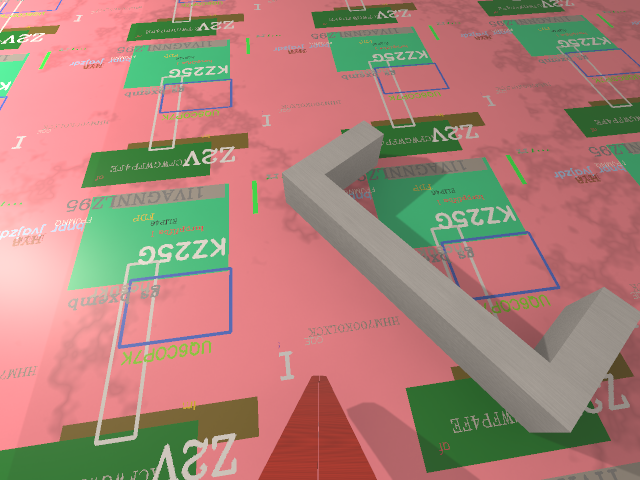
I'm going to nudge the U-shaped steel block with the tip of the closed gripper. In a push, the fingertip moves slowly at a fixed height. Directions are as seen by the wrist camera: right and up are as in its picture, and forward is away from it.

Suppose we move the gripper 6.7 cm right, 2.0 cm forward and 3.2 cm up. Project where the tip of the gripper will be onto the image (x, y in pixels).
(461, 297)

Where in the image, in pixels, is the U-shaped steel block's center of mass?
(416, 261)

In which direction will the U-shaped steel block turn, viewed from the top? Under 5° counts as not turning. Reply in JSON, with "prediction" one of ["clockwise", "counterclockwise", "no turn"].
{"prediction": "counterclockwise"}

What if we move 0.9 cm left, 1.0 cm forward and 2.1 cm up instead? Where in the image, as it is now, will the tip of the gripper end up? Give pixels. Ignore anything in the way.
(297, 326)

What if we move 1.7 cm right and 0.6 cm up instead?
(361, 369)

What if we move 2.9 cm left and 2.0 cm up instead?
(248, 335)

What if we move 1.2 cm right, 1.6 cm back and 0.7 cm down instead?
(350, 422)
